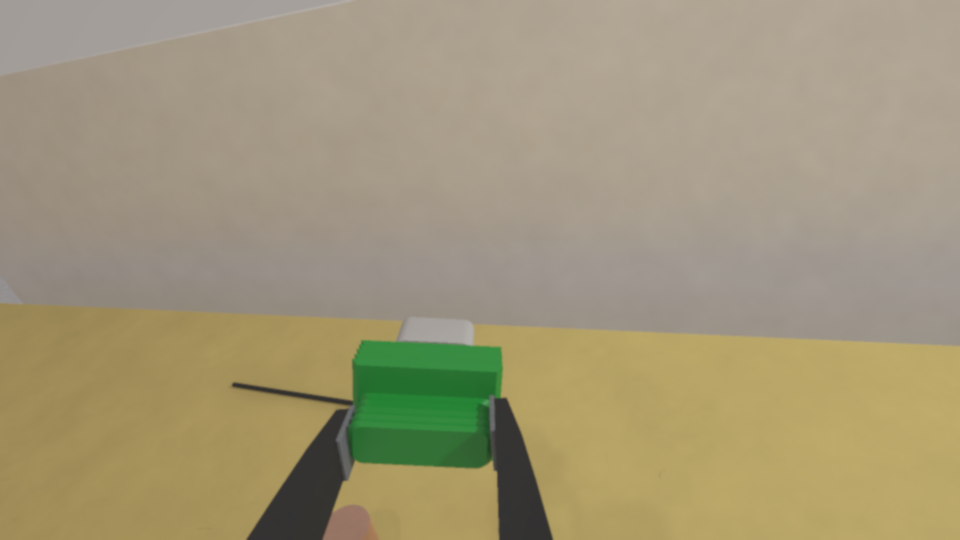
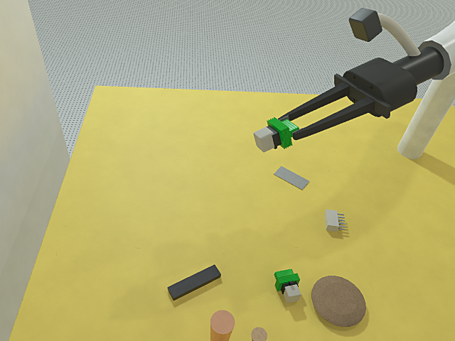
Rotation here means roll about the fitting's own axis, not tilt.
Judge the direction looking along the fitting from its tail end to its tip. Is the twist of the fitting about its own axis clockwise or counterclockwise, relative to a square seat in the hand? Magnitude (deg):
clockwise, 8°
